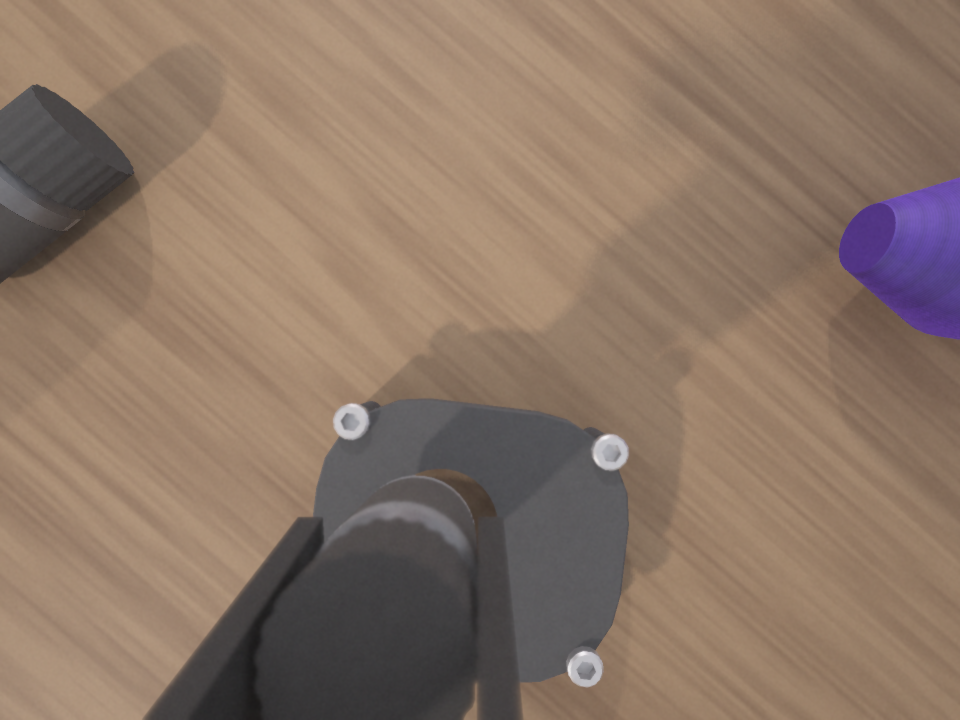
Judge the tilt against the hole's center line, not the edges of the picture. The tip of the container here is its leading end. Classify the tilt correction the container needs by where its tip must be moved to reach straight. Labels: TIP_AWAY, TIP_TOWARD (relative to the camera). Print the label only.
TIP_TOWARD
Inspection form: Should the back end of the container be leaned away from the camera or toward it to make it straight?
The back end should be leaned 5° away from the camera.
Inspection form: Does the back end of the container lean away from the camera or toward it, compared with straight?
The back end leans 5° toward the camera.
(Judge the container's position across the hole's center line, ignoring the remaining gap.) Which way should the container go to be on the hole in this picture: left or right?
right
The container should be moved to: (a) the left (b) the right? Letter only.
b
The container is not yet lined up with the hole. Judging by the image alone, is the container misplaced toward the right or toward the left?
Toward the left
